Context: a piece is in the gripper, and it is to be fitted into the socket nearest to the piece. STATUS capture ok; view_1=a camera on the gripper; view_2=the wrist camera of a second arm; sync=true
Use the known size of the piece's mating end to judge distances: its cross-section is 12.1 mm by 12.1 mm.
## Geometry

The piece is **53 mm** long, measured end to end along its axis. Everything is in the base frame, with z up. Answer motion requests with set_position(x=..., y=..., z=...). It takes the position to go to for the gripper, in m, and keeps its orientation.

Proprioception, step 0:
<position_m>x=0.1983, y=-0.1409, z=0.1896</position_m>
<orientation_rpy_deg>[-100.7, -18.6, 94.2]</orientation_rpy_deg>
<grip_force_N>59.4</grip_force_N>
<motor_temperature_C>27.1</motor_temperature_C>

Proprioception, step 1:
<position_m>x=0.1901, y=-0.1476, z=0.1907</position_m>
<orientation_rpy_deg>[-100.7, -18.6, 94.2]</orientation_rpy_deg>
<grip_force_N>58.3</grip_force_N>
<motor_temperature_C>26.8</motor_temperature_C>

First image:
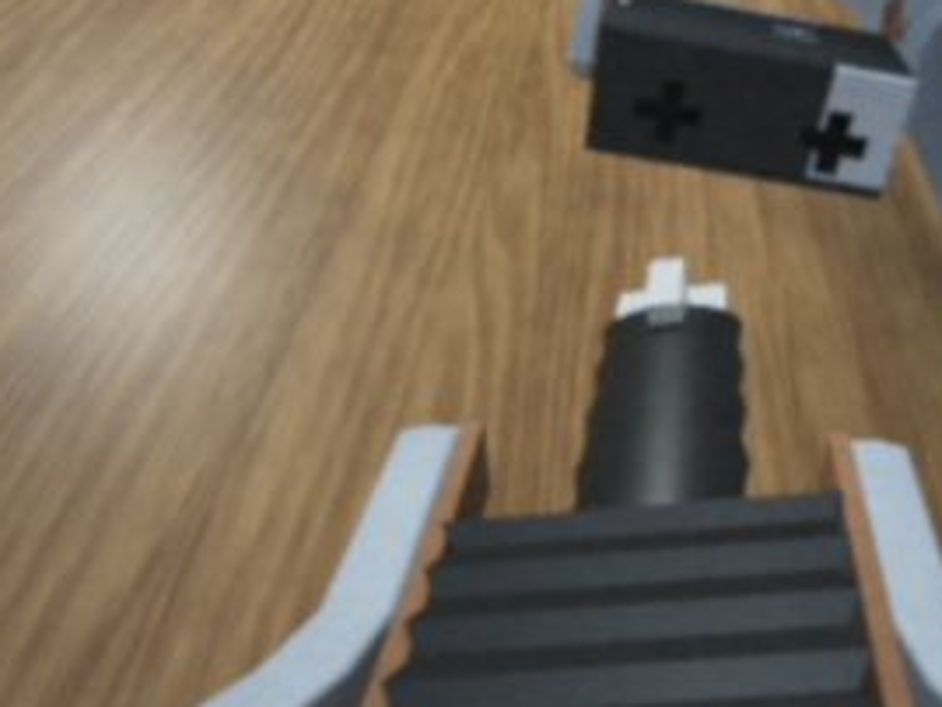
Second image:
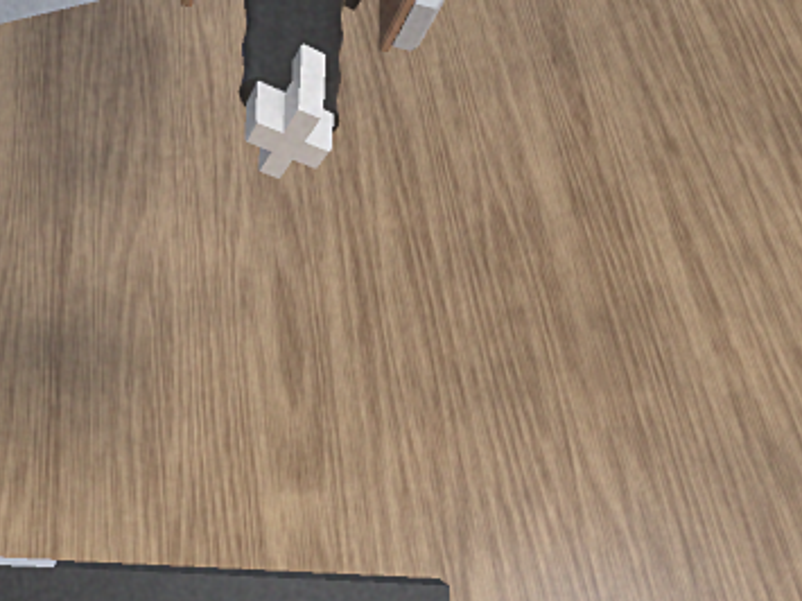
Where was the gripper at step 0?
x=0.1983, y=-0.1409, z=0.1896

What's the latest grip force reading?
58.3 N

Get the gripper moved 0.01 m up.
set_position(x=0.1901, y=-0.1476, z=0.2007)
